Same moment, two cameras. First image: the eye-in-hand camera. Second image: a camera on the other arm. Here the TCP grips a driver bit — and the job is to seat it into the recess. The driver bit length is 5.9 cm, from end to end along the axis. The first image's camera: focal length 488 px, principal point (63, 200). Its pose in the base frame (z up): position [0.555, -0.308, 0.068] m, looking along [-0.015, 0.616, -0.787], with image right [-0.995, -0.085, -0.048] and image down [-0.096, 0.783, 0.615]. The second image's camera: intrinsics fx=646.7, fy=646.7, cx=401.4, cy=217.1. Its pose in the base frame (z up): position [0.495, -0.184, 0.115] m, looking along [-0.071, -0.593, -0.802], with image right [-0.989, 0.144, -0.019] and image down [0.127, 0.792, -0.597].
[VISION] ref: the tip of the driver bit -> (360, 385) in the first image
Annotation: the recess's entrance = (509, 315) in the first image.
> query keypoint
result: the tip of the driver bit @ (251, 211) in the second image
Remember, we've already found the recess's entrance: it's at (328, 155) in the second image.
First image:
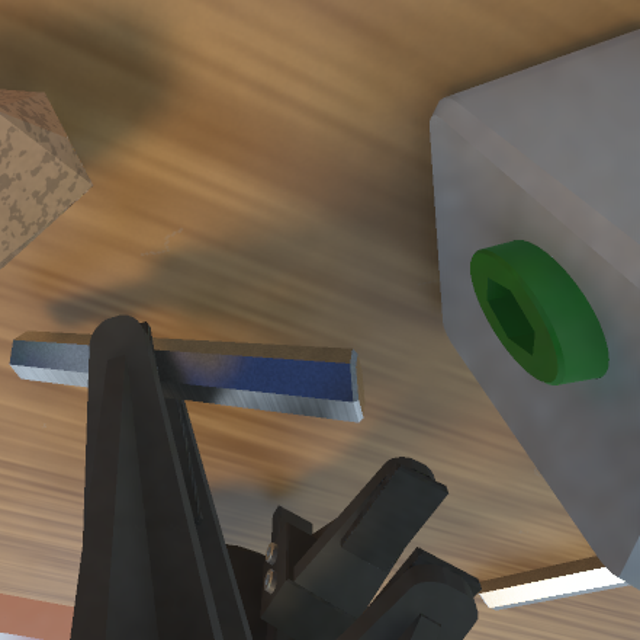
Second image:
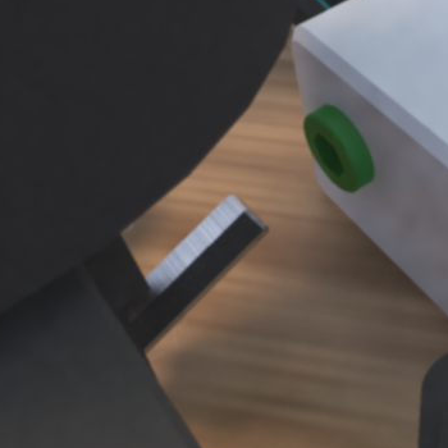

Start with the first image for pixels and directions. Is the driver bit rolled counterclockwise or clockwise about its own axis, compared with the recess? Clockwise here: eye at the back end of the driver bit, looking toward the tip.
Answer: Counterclockwise

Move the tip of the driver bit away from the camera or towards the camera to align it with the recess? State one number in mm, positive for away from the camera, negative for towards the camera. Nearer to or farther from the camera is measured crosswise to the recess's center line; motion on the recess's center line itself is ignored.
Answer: -2.0

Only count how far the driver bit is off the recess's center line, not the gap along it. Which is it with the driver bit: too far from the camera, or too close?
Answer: Too far from the camera, 2.0 mm.

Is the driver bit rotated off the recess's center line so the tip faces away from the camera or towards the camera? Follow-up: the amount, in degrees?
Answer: Towards, 11°

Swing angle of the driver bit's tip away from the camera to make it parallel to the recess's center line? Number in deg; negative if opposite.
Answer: 11

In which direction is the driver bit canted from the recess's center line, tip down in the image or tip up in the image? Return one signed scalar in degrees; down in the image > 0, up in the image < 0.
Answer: 17

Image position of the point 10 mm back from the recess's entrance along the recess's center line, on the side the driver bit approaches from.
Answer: (417, 335)

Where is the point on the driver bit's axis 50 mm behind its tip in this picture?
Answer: (57, 357)

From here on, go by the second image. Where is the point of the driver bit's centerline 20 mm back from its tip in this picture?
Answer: (164, 298)

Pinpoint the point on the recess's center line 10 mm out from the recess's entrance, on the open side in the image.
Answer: (283, 183)

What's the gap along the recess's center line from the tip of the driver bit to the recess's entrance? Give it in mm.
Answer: 18.3 mm

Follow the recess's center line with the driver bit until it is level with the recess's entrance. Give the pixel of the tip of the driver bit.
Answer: (340, 157)

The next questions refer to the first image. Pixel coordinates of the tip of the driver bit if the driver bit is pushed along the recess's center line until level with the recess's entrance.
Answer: (523, 352)

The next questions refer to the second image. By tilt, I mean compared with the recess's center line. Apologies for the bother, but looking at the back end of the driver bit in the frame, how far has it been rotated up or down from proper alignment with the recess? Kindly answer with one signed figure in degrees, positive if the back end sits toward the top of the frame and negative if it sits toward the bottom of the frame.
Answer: -13°

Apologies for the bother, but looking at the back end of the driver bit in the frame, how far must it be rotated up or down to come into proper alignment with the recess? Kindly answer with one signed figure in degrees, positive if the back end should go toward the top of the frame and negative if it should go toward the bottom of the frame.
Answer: +13°
